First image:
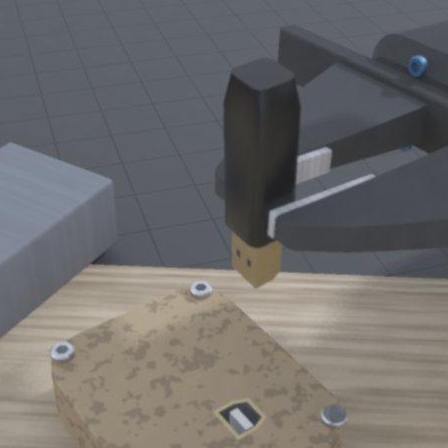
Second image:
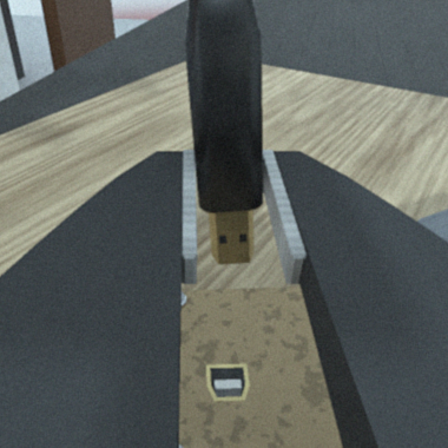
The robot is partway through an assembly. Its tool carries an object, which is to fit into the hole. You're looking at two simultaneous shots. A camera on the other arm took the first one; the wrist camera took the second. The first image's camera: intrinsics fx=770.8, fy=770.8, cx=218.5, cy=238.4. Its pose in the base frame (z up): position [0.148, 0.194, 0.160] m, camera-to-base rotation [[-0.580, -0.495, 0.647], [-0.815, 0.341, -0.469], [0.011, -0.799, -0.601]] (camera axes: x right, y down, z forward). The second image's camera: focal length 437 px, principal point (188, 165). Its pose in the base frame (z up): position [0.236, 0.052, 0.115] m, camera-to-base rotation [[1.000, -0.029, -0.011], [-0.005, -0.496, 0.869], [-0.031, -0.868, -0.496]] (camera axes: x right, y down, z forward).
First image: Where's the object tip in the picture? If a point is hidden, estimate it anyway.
(258, 271)
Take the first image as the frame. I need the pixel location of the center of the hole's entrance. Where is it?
(241, 416)
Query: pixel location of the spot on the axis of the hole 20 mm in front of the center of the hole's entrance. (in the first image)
(244, 356)
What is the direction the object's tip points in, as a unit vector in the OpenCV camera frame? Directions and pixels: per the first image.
[0.02, 0.74, 0.67]
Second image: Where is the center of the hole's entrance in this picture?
(227, 381)
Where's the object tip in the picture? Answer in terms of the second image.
(232, 252)
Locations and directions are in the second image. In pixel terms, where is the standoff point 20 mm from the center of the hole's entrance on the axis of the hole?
(229, 325)
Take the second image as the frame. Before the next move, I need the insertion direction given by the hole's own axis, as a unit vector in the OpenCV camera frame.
[0.03, 0.87, 0.50]
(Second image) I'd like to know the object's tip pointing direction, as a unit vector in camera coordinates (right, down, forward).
[0.08, 0.90, 0.43]
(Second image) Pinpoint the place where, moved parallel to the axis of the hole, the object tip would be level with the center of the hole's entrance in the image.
(229, 392)
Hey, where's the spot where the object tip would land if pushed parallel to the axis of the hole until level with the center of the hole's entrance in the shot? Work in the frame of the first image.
(250, 411)
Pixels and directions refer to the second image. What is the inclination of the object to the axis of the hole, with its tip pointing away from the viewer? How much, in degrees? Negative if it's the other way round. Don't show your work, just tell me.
-4
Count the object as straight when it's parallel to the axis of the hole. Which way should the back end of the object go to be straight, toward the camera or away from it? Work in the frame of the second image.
Toward the camera, by 4°.
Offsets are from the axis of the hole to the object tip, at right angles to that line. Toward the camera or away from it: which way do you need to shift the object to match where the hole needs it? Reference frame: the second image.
Away
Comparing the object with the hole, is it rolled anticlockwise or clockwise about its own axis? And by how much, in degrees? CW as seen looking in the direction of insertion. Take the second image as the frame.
0°
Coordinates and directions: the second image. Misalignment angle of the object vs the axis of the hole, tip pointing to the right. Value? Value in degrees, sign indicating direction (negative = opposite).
4
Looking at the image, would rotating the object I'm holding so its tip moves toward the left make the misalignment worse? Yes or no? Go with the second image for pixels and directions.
No
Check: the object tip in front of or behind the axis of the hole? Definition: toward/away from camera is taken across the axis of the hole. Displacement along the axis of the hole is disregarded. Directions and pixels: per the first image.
Behind
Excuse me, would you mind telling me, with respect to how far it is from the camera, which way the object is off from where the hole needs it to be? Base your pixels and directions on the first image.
Too far from the camera
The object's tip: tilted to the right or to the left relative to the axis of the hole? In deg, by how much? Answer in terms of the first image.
1° right
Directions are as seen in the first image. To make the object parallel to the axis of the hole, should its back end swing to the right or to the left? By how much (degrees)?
1° right
